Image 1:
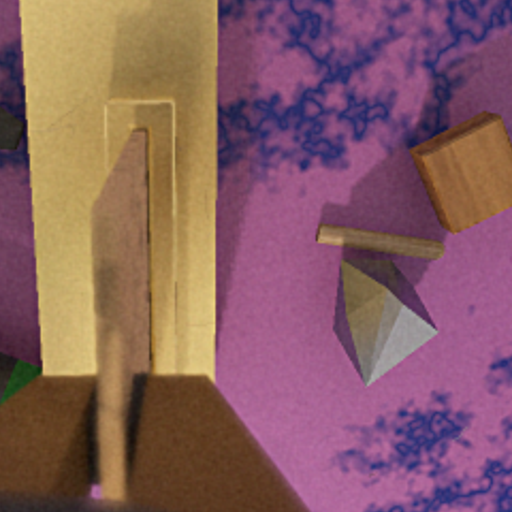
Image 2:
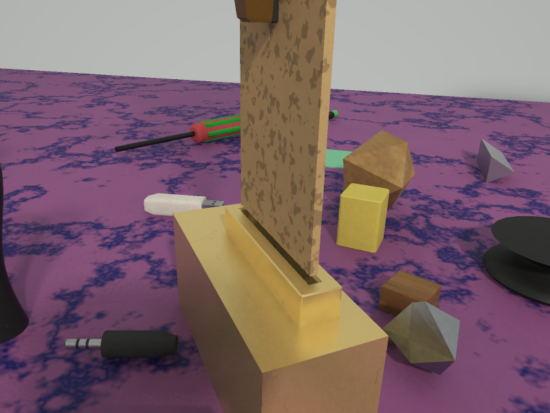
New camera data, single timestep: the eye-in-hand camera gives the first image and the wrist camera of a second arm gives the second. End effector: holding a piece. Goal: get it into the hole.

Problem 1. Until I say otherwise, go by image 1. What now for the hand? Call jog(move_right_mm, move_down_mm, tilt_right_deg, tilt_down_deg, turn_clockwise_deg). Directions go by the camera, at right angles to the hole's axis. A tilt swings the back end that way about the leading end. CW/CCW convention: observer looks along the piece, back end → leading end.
jog(0.1, 0.0, 0, 0, 0)

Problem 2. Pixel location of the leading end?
(142, 283)

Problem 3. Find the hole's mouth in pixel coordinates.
(142, 281)

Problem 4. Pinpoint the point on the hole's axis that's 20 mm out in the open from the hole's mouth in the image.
(138, 311)

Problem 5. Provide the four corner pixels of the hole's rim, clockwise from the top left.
(131, 129), (147, 129), (153, 417), (138, 418)

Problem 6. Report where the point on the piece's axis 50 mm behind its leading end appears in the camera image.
(128, 378)

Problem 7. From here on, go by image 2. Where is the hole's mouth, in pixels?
(273, 239)

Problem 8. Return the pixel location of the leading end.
(273, 234)

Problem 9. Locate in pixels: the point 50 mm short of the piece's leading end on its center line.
(277, 61)

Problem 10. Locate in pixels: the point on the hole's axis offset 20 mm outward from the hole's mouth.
(275, 176)

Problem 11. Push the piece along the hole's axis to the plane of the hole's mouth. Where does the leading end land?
(273, 239)

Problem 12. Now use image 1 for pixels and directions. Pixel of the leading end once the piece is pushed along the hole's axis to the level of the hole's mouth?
(142, 281)

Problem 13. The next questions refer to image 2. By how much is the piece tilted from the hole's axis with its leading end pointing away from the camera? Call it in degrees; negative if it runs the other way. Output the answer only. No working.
0
